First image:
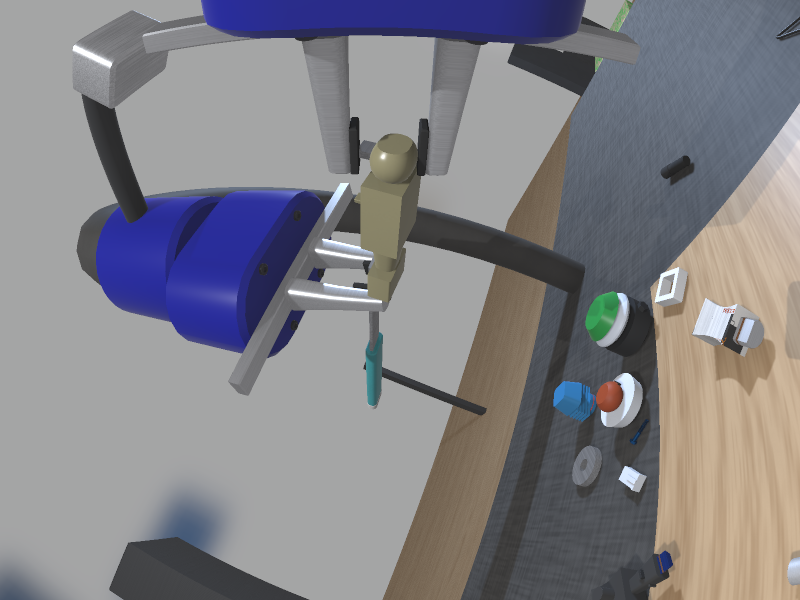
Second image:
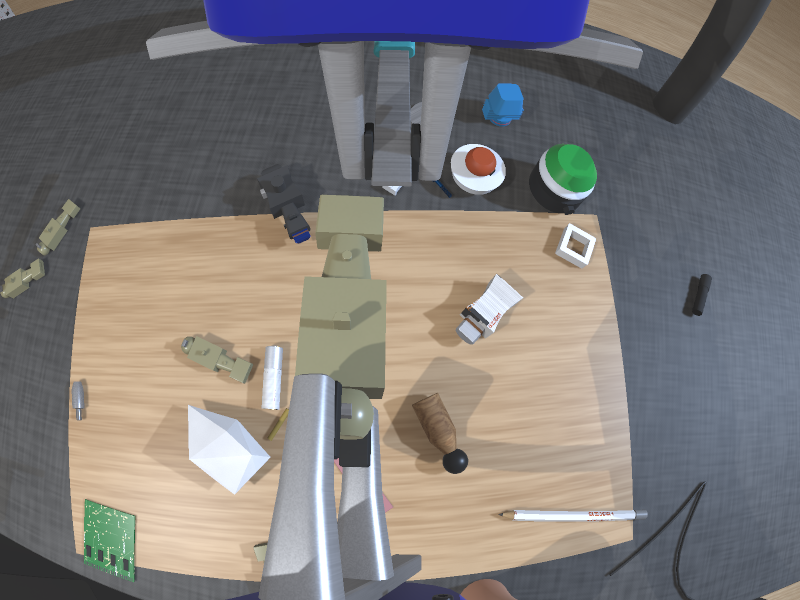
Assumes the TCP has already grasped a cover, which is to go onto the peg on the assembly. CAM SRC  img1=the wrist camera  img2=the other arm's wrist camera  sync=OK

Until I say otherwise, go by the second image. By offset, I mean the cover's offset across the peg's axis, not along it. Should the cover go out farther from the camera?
No
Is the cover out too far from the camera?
Yes
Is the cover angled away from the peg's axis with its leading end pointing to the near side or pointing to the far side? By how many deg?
0.9° to the near side
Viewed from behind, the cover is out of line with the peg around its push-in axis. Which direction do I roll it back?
Counterclockwise
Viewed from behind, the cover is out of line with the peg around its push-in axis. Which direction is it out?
Clockwise
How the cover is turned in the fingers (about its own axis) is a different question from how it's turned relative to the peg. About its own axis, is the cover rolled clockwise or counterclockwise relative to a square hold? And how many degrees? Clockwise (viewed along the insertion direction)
20.1° clockwise
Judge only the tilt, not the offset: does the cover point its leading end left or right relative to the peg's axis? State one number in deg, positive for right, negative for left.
0.0
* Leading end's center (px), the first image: (386, 282)
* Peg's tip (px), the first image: (374, 258)
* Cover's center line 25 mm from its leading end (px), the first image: (388, 237)
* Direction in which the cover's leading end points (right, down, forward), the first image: [-0.06, 0.60, 0.80]
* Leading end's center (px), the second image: (351, 204)
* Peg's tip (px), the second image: (391, 183)
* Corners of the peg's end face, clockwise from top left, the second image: (371, 181), (411, 182), (411, 186), (371, 185)
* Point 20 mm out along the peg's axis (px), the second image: (390, 246)
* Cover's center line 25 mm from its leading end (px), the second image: (346, 283)
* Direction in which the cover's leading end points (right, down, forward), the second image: [0.00, -0.91, 0.42]
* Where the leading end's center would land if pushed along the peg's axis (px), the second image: (352, 202)
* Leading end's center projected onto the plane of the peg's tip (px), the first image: (386, 284)
